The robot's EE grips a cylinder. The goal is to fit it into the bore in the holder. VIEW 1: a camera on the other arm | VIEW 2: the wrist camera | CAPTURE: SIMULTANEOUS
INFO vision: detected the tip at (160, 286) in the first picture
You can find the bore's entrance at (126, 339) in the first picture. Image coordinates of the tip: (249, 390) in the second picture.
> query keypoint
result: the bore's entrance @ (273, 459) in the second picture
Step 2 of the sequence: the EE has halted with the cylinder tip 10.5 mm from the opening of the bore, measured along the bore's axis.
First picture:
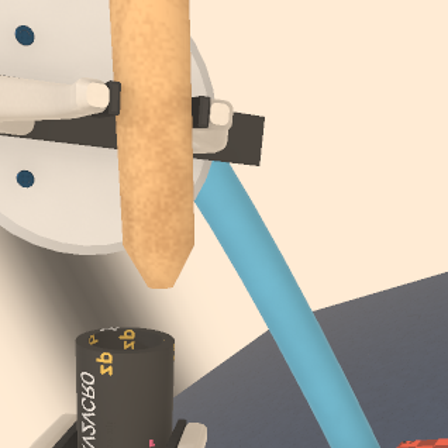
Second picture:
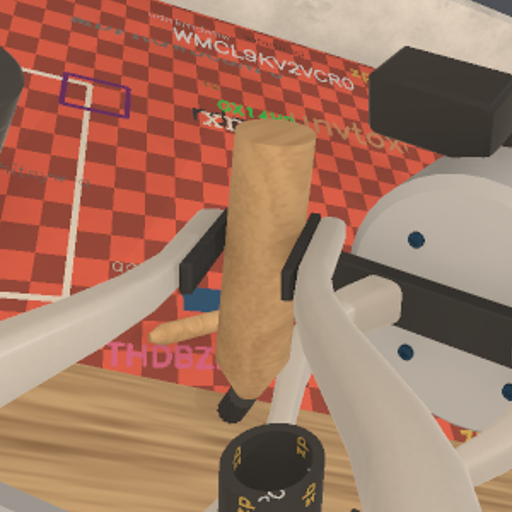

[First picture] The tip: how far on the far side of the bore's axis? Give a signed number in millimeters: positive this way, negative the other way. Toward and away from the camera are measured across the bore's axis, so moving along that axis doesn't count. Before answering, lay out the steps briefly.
The first picture: tip at (160, 286), bore at (126, 339)
The second picture: tip at (249, 390), bore at (273, 459)
Let g be the gap along the axis, d the offset away from the first picture's camera, and s the offset to the right in the first picture
s ≈ 5.9 mm
In the first picture it looks 9.3 mm out along the axis: 0.96 g + 0.27 d - 0.01 s = 9.3
In the second picture it looks 10.8 mm out along the axis: 0.74 g - 0.62 d + 0.27 s = 10.8
Solving: g = 10.4 mm, d = -2.4 mm
=> -2.4
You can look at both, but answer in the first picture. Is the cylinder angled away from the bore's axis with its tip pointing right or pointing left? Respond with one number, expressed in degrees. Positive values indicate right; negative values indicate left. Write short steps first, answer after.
Tip at (160, 286)
30 mm back along its center line: (153, 103)
If it were straight, that would be at (164, 103)
The difference has a component of 11.1 px left
At about 6.33 px/mm, that's 11.1 / 6.33 = 1.8 mm
Its tail end leans asin(1.8 / 30) = 3° that way, so its tip points right
=> 3
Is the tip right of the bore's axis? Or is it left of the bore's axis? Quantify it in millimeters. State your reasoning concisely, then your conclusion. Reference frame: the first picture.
Tip at (160, 286), bore at (126, 339)
Gap along the axis ≈ 10.5 mm
Pushed straight in, it lands at (159, 343)
Its miss has a component of 33.5 px right
Scale that way ≈ 5.64 px/mm
Offset = 33.5 / 5.64 = 5.9 mm
=> Right, 5.9 mm
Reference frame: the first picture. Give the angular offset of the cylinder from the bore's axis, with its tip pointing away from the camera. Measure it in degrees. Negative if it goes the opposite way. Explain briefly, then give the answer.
If it were straight, the cylinder would be seen about 79° from end-on
It's seen about 79° from end-on
Its tail end leans 79 - 79 = 0°
=> 0
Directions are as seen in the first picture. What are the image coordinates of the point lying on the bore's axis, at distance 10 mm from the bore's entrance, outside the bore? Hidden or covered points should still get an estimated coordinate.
(126, 285)
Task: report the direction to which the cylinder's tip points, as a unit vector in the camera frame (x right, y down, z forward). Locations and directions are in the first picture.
[-0.01, 0.96, 0.28]
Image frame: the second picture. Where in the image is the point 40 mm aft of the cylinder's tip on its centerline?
(271, 175)
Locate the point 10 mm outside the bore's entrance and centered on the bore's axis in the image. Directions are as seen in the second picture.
(275, 409)
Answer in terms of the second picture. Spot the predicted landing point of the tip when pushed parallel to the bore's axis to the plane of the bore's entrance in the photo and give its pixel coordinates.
(247, 441)
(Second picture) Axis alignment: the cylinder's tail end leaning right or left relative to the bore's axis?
Right
